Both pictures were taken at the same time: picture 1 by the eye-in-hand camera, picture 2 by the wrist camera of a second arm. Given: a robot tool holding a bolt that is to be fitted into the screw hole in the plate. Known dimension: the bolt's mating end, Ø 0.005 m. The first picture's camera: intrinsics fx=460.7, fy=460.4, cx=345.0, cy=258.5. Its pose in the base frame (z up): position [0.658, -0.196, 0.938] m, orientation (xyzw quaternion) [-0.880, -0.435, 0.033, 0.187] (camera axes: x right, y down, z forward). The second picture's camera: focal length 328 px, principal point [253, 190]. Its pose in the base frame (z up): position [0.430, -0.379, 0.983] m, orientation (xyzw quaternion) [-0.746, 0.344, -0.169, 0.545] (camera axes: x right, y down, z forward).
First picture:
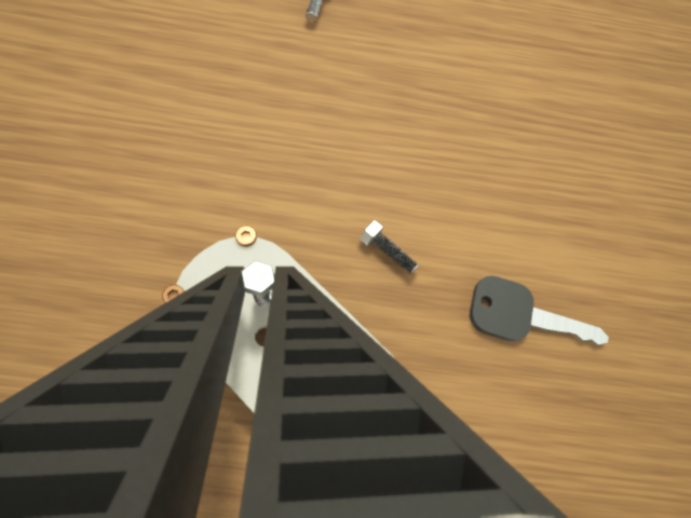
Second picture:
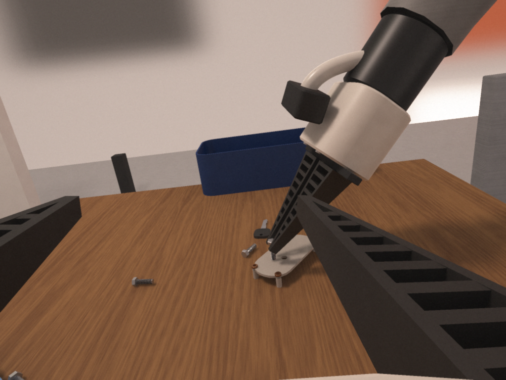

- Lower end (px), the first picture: [262, 298]
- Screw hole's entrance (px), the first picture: [265, 336]
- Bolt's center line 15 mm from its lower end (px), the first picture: [259, 283]
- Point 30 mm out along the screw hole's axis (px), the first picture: [257, 309]
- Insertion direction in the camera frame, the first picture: [-0.10, 0.36, 0.93]
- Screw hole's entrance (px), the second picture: [284, 257]
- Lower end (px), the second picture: [273, 259]
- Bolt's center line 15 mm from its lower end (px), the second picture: [272, 245]
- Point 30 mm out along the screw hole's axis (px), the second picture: [281, 230]
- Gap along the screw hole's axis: 1.2 mm
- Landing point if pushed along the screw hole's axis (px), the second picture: [273, 260]
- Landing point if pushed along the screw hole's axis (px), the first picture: [262, 299]
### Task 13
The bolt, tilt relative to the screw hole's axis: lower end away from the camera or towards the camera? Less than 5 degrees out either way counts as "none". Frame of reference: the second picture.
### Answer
none
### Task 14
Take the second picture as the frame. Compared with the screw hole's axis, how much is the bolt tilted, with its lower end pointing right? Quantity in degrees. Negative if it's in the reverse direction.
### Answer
-1
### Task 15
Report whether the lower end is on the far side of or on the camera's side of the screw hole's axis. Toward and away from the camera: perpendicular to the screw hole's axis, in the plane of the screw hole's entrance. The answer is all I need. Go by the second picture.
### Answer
Camera's side
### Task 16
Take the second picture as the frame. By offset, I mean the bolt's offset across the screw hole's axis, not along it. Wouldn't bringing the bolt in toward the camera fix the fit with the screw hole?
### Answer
No
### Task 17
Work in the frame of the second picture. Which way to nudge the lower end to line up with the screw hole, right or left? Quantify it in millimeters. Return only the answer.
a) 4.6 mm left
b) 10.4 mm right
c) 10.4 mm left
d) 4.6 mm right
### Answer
b
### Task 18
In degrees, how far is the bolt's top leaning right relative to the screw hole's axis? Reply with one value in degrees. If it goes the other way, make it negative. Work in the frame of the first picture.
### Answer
+1
